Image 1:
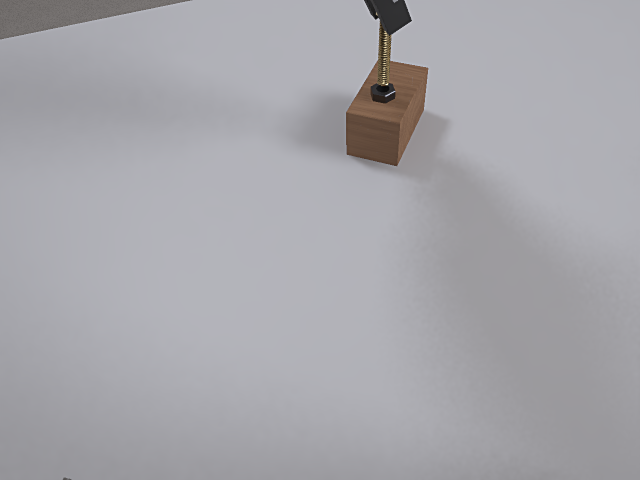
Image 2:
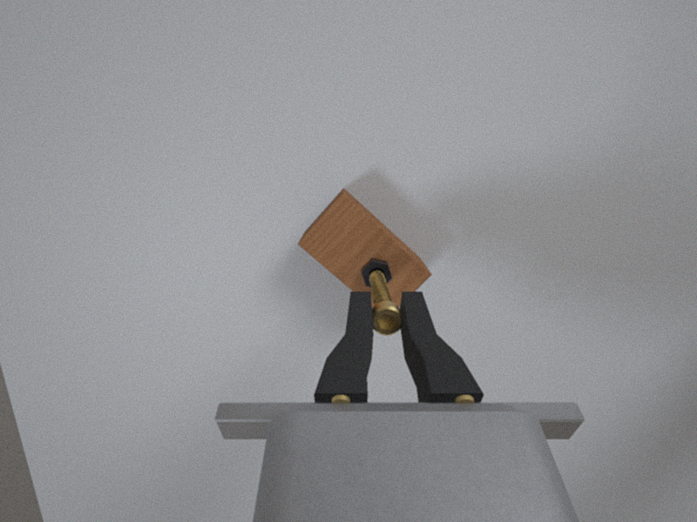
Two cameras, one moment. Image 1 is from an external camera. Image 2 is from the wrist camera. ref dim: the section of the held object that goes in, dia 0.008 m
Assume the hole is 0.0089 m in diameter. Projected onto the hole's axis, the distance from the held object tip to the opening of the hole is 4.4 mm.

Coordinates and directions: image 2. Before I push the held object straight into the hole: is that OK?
Yes. It's lined up and straight, so push it straight in.
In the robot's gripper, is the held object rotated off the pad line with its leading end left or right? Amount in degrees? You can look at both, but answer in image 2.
0°
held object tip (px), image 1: (383, 82)
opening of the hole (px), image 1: (382, 88)
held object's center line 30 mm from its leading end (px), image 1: (385, 40)
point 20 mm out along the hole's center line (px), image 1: (384, 61)
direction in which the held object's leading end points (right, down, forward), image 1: [0.04, 0.66, 0.75]
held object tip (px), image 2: (376, 277)
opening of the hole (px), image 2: (376, 275)
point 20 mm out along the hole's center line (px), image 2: (379, 288)
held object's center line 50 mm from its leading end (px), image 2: (386, 317)
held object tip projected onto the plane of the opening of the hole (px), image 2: (376, 275)
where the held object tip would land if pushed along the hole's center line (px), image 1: (382, 88)
